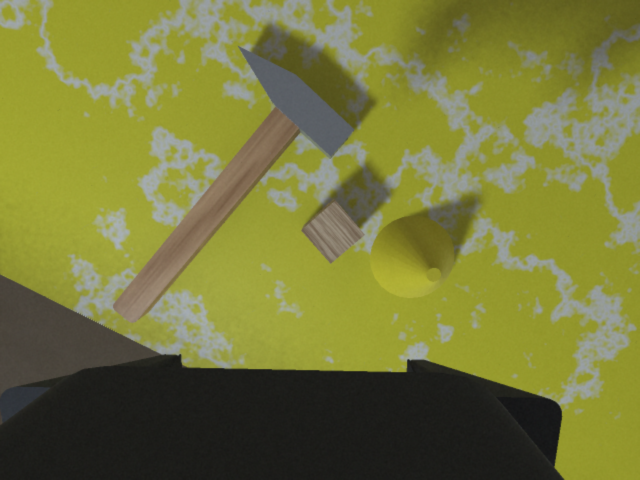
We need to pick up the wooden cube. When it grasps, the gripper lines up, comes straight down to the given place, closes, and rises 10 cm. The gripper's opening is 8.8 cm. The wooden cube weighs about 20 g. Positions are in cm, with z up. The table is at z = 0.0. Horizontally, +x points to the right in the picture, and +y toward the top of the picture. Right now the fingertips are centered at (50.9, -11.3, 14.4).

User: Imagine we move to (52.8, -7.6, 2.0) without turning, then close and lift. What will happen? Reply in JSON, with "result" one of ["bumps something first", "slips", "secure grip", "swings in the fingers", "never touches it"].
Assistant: {"result": "secure grip"}

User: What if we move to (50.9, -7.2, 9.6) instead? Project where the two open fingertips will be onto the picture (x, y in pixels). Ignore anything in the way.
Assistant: (215, 239) and (386, 242)

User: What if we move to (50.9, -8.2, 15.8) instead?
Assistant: (157, 297) and (421, 303)
